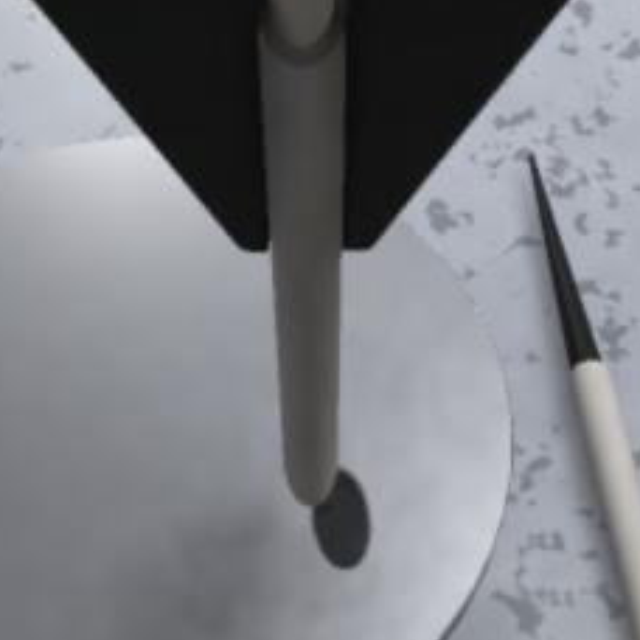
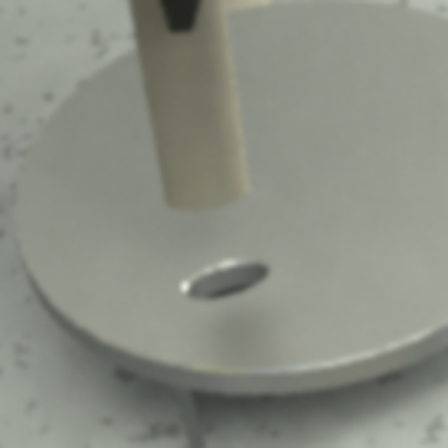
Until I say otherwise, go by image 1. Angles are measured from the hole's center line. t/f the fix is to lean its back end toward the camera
true
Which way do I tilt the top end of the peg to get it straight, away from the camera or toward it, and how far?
Toward the camera, 3 degrees
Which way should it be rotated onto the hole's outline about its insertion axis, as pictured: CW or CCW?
CCW
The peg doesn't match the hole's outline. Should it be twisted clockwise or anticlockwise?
anticlockwise
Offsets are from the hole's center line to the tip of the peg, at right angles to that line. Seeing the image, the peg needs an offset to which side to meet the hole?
The right
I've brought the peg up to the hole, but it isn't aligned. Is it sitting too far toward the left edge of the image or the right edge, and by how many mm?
The left edge, 4.4 mm
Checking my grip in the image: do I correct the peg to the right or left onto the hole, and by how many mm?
Right, 4.4 mm
